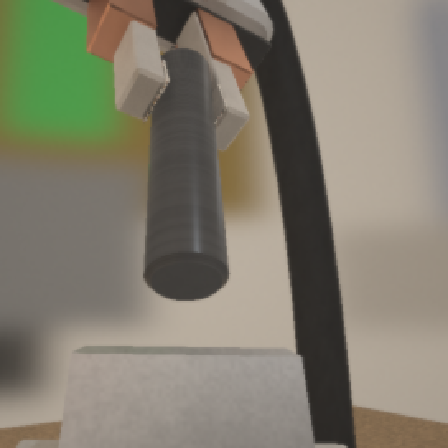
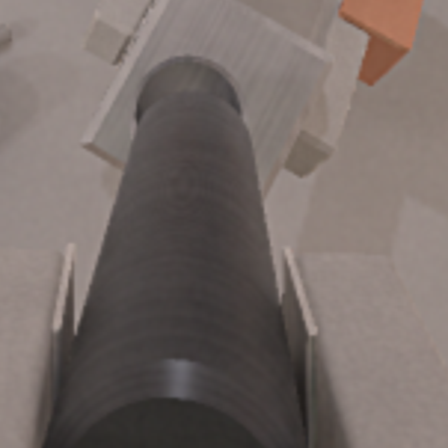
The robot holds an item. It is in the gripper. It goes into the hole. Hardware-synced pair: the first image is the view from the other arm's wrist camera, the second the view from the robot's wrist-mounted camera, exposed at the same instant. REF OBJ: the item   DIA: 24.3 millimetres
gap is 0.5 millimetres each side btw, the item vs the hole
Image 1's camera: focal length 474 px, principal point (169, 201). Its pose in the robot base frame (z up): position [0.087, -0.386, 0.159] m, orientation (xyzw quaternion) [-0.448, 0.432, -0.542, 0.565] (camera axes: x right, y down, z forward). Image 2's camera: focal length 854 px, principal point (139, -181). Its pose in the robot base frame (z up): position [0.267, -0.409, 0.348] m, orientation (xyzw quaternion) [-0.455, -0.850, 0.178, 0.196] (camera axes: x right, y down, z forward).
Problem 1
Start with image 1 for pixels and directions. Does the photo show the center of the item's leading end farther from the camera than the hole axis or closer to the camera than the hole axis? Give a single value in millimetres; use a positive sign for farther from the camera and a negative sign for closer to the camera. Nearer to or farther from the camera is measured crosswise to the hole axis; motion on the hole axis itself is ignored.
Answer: 2.0
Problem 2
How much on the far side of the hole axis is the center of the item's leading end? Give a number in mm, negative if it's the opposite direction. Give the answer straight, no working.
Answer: 2.0
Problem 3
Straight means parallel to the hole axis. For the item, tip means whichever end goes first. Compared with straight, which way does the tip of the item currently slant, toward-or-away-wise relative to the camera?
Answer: Toward the camera
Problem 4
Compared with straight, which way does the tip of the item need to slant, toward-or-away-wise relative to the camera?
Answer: Away from the camera
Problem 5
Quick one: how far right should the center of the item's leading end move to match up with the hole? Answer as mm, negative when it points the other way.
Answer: 1.1
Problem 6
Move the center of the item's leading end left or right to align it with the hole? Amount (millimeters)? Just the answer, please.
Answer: 1.1 mm right
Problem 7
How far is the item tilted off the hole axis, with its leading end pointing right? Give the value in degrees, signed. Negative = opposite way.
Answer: 1
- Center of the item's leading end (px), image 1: (186, 282)
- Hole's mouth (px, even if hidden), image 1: (191, 381)
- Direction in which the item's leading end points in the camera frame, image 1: [0.00, 0.75, -0.66]
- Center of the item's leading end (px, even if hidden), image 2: (192, 149)
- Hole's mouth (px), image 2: (188, 117)
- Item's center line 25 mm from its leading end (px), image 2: (190, 191)
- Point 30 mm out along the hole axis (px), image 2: (193, 139)
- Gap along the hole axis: 27.1 mm
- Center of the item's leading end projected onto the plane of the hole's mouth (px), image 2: (188, 127)
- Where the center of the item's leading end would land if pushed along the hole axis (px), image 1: (187, 383)
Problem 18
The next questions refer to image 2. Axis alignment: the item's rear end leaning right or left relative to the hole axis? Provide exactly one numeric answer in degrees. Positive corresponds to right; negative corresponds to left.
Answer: -3
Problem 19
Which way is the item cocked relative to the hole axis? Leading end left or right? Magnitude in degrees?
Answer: 3° right
